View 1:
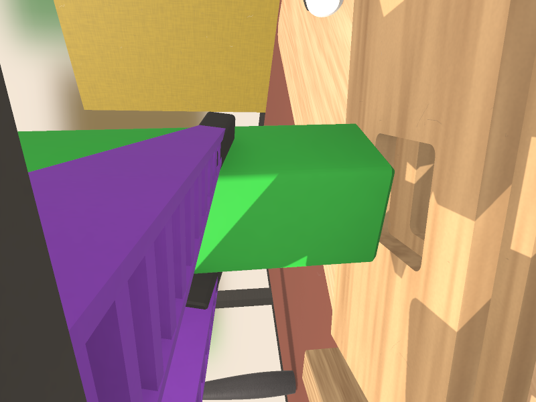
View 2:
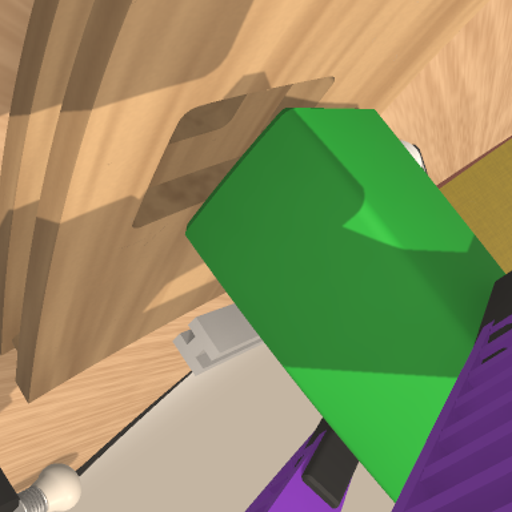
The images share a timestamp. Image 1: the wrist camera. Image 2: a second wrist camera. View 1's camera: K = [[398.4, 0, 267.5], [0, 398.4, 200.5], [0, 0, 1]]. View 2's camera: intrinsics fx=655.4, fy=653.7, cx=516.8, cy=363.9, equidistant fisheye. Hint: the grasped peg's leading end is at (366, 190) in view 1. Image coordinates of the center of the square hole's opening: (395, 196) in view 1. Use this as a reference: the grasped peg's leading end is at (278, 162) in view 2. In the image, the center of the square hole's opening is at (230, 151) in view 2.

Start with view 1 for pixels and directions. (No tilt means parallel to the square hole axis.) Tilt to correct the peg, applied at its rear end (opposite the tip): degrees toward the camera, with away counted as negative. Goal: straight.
3°
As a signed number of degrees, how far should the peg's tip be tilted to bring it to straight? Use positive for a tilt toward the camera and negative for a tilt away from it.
-3°
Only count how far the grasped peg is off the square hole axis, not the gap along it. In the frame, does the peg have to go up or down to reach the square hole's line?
It has to go down in the frame.
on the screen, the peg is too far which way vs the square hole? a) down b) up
b
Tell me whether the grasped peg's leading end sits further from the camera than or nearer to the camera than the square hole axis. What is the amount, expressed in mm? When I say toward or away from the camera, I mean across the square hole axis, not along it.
7 mm further
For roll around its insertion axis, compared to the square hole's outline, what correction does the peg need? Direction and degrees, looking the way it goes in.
Counterclockwise 17°
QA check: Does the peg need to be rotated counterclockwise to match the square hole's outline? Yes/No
Yes
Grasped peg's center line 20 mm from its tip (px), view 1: (296, 193)
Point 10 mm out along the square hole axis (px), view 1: (360, 197)
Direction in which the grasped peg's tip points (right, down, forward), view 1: [0.99, -0.05, 0.12]
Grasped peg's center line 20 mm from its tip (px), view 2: (348, 253)
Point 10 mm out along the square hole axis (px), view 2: (261, 198)
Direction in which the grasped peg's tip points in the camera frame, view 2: [-0.61, -0.78, -0.13]
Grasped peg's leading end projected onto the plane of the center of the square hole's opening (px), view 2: (264, 140)
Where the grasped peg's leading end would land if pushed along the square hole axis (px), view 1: (383, 189)
